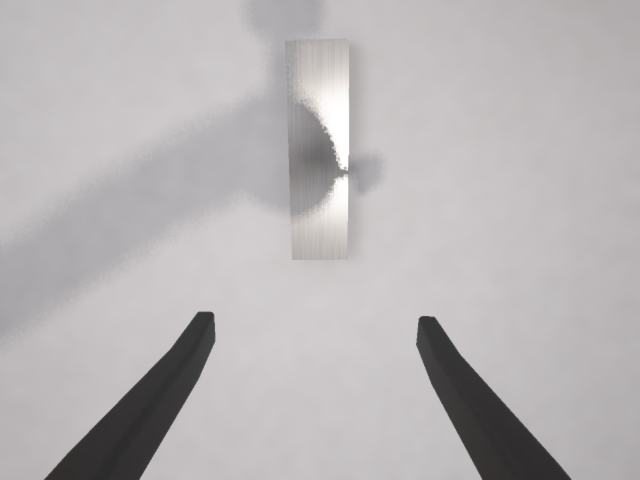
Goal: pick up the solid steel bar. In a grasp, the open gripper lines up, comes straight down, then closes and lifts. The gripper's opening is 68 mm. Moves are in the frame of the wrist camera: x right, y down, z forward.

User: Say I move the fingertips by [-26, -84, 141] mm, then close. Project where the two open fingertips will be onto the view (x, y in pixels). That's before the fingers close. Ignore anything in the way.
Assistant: [224, 155] and [330, 157]

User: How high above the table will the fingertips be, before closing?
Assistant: 8 mm

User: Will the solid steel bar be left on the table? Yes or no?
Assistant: Yes
